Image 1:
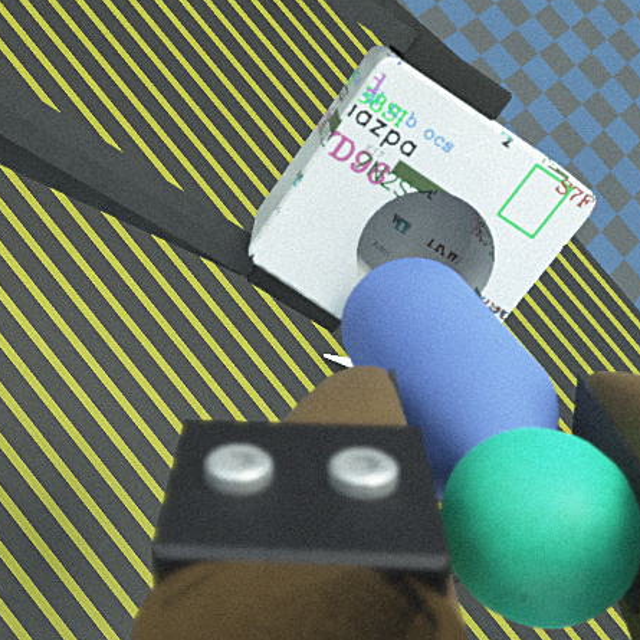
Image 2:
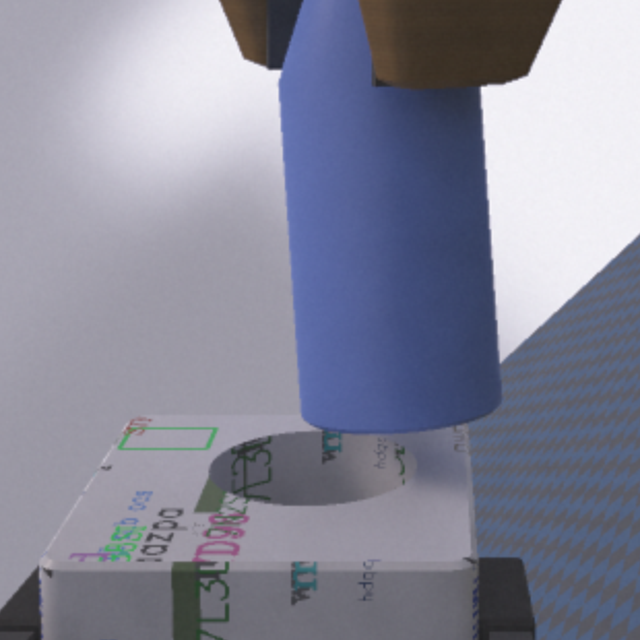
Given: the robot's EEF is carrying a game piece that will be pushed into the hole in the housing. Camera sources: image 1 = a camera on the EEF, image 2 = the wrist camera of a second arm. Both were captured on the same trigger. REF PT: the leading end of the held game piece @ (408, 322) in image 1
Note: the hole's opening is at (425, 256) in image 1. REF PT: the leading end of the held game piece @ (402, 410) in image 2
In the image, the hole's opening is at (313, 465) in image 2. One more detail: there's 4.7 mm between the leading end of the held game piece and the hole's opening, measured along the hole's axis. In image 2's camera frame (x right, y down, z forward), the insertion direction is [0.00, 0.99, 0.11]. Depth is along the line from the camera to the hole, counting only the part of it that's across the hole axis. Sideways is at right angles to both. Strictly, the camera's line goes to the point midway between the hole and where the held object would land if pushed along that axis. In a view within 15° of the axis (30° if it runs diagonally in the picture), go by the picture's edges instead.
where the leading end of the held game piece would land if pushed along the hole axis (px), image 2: (402, 455)
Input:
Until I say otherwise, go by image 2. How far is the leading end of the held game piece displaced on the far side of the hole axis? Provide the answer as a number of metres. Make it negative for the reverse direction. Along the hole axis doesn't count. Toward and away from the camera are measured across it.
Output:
0.0023
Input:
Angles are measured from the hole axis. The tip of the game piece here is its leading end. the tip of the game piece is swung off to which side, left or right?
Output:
right
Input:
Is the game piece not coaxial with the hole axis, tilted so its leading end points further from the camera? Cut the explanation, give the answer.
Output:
no
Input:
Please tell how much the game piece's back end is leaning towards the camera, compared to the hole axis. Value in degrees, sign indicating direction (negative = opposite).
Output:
-6
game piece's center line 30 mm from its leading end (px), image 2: (381, 111)
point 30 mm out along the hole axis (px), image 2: (310, 164)
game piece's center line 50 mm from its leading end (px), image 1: (519, 495)
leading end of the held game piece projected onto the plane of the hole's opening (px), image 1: (405, 311)
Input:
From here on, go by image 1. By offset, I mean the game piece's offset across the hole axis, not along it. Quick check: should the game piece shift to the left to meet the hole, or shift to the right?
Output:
It should shift to the right.
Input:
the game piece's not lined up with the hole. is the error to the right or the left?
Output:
to the left
